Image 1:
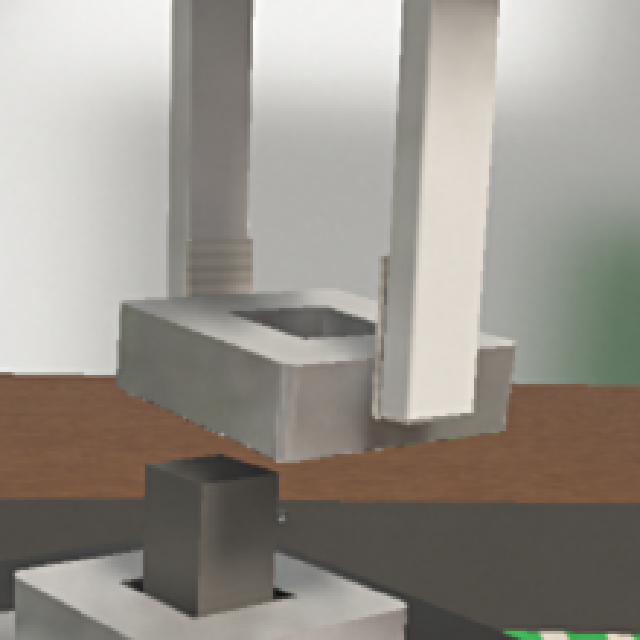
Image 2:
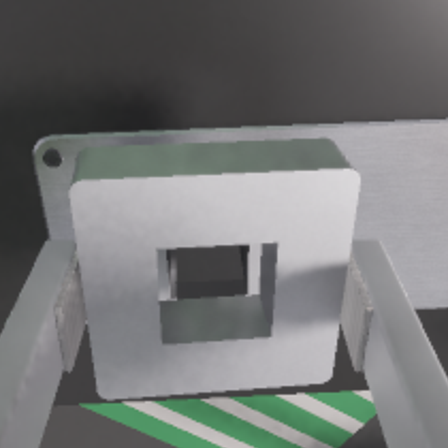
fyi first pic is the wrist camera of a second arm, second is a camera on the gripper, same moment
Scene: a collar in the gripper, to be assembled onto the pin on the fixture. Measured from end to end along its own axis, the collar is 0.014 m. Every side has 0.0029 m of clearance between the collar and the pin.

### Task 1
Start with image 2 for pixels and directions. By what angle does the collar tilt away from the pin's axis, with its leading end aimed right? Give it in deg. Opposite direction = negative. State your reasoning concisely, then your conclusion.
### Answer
Leading end at (209, 254)
10 mm back along its center line: (214, 282)
If it were straight, that would be at (210, 281)
The difference has a component of 3.7 px right
At about 5.33 px/mm, that's 3.7 / 5.33 = 0.7 mm
Its rear end leans asin(0.7 / 10) = 4° that way, so its leading end points left
So: -4
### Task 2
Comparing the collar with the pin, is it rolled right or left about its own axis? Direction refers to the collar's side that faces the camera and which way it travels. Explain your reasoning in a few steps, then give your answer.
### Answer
Across its leading end, its midline runs from (89, 261) to (324, 248)
Matched to the pin, that would run from (90, 264) to (324, 245)
So it's rolled about 2° right
So: right
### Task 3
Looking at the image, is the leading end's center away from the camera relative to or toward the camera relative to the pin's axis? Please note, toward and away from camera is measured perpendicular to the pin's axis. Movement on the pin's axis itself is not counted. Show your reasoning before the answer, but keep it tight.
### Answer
Image 2: leading end at (209, 254), pin at (211, 309)
Image 1: leading end at (307, 408), pin at (212, 468)
Let g be the gap along the axis, d the offset away from image 2's camera, and s the offset to the right in image 2
s ≈ 0.3 mm
In image 2 it looks -10.9 mm out along the axis: 0.58 g + 0.81 d = -10.9
In image 1 it looks 10.6 mm out along the axis: 0.97 g - 0.14 d - 0.18 s = 10.6
Solving: g = 8.2 mm, d = -19.3 mm
So: toward
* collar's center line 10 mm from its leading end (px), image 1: (312, 349)
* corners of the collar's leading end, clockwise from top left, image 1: (110, 385), (327, 365), (510, 431), (280, 463)
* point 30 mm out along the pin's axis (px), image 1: (220, 278)
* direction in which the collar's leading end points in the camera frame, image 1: [-0.08, 0.93, 0.35]
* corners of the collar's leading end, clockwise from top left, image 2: (74, 147), (337, 136), (313, 338), (101, 353)
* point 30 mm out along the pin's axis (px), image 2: (216, 402)
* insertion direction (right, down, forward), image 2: [-0.04, -0.54, 0.84]
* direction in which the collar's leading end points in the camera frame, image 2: [-0.11, -0.55, 0.83]
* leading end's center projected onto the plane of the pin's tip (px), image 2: (207, 235)
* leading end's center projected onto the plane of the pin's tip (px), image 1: (304, 456)
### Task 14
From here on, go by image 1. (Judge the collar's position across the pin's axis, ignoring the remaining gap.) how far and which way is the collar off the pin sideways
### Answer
14.9 mm right
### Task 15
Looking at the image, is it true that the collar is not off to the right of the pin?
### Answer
No
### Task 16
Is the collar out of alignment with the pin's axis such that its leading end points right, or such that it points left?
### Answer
left
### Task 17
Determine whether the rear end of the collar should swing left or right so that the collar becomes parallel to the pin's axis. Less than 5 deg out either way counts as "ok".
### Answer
ok
